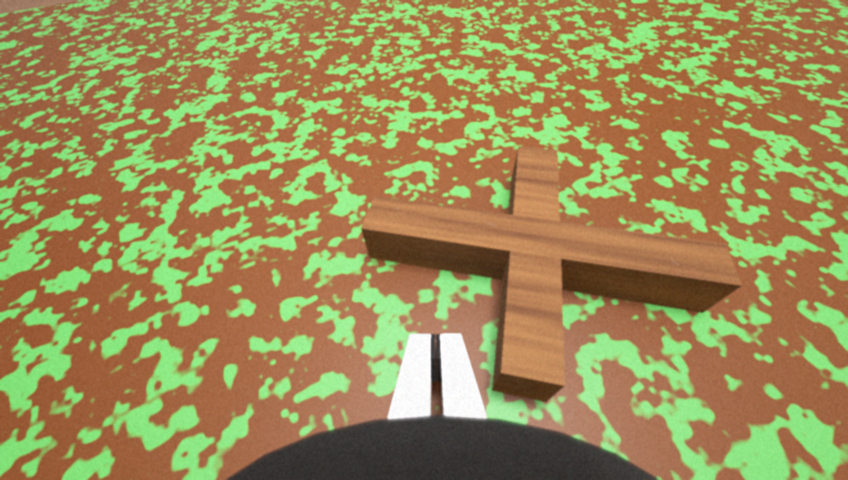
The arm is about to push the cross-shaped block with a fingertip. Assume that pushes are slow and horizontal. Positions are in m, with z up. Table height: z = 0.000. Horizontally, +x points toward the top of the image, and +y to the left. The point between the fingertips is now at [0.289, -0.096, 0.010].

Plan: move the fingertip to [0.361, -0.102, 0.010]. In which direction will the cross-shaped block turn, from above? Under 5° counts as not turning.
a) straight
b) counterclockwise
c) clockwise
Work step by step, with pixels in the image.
The push goes from [435, 344] to [444, 198].
In the image, it goes mostly up.
The center of mass is at [529, 251].
The push's line passes left of the center of mass.
Pushing up, left of the center of mass, turns it clockwise.
Answer: c
